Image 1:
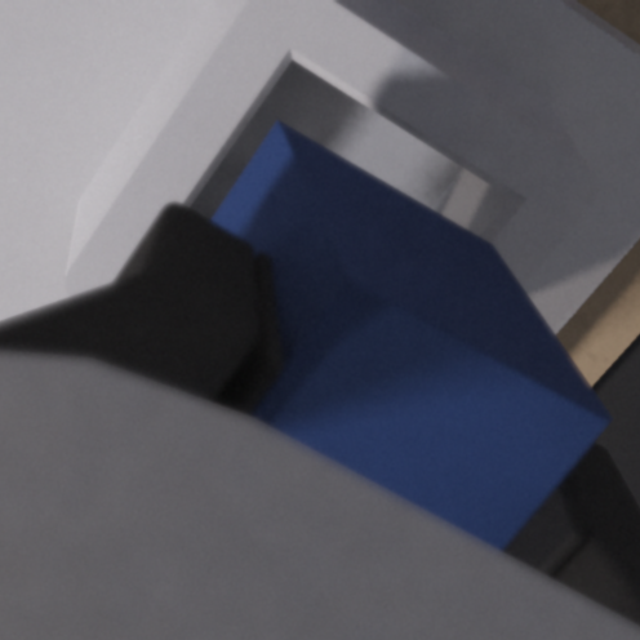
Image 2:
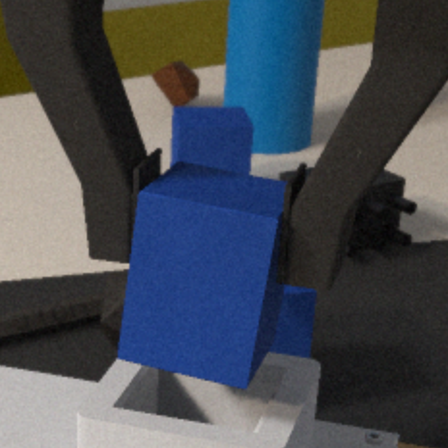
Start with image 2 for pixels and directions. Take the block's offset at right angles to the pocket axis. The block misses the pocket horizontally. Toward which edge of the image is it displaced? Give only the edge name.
left

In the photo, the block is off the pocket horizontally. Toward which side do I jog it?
The right side

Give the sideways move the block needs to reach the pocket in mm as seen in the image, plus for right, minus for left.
+1.7 mm

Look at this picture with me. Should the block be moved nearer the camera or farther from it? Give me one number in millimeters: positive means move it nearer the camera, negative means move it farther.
-2.0 mm

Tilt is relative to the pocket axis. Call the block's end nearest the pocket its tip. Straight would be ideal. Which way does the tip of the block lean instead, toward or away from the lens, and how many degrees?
Toward the lens, 3°

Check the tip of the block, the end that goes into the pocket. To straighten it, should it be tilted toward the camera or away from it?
Away from it

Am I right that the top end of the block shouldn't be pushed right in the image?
Yes

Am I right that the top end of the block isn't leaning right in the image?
No

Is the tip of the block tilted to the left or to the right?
The tip is tilted to the left.
